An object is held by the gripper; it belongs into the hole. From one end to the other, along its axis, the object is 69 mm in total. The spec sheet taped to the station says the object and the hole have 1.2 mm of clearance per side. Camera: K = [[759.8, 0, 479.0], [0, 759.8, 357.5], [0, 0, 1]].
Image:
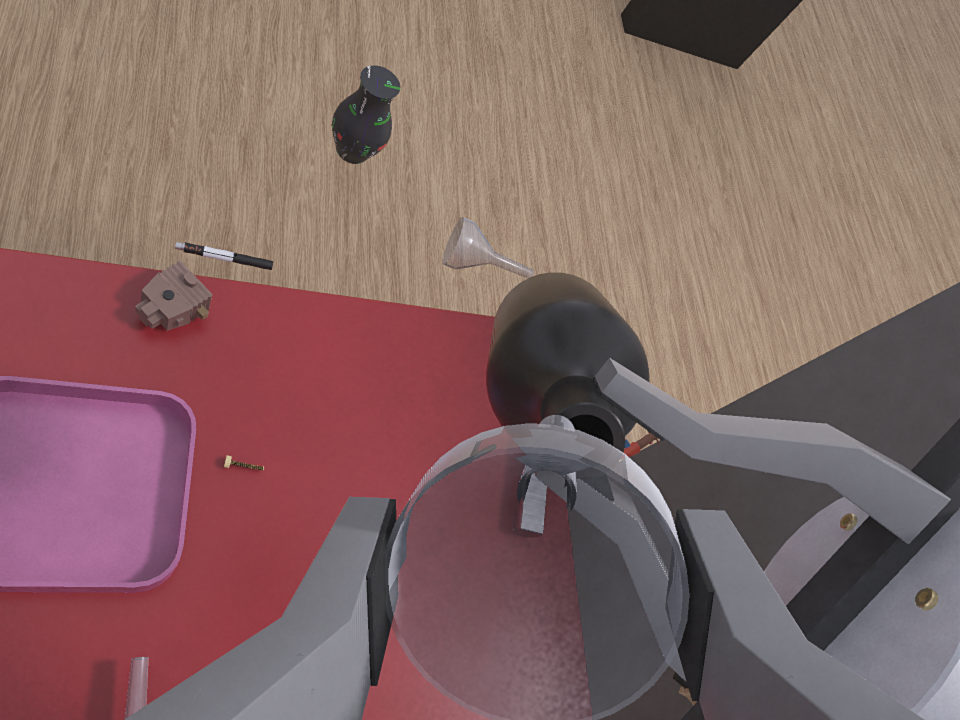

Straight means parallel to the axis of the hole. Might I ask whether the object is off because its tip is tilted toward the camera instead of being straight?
No

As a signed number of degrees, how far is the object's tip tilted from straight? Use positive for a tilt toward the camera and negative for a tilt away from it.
-2°

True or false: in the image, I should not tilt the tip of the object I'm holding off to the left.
False

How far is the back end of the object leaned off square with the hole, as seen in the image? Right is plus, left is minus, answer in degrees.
-5°

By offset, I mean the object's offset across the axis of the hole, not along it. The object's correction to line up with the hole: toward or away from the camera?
Away

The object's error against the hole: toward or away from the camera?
Toward

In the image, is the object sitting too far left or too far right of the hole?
Left

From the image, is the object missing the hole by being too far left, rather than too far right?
Yes
